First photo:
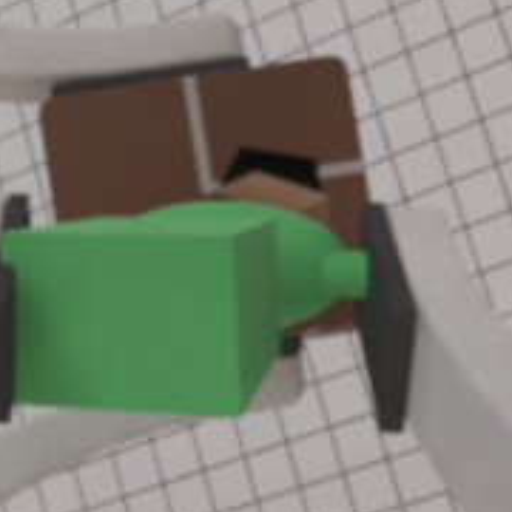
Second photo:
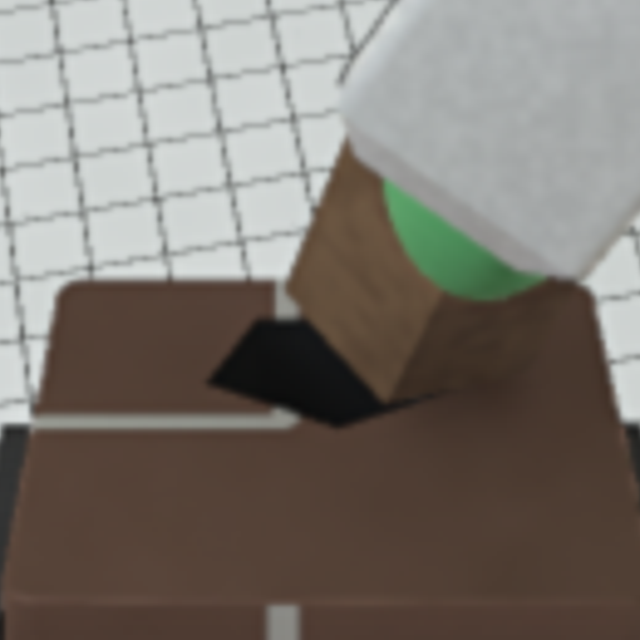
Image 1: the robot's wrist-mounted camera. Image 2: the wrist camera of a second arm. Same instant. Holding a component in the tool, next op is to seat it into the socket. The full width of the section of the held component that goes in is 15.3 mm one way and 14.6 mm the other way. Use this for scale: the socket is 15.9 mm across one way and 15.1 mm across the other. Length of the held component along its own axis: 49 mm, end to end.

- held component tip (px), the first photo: [280, 233]
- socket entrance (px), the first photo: [270, 204]
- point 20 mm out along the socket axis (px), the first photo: [285, 173]
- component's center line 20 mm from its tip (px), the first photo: [224, 264]
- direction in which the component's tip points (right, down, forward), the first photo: [0.38, -0.23, 0.90]
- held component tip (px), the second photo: [411, 305]
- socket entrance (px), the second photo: [337, 365]
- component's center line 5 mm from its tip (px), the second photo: [435, 254]
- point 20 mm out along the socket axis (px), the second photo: [341, 45]
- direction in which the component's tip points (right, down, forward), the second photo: [-0.24, 0.50, 0.83]
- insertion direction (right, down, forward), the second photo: [0.01, 0.85, 0.53]
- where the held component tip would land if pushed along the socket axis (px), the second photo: [409, 363]
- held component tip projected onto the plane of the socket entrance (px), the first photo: [277, 237]
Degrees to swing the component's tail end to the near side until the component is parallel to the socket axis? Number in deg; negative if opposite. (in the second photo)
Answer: -26
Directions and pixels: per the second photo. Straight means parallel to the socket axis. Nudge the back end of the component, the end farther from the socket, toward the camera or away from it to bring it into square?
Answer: Away from it
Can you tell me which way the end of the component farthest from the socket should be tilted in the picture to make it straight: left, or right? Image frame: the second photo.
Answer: Left
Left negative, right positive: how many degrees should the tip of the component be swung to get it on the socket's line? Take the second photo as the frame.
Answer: 15°
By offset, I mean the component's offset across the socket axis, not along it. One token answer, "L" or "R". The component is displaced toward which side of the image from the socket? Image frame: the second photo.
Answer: R
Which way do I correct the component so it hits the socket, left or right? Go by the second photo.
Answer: left
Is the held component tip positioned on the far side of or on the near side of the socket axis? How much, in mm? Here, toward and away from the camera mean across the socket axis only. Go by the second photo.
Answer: 0.4 mm to the far side
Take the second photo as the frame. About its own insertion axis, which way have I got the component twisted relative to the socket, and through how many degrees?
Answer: Clockwise, through 9 degrees.
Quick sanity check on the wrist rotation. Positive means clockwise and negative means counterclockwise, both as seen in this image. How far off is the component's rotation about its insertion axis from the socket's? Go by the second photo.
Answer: 9°
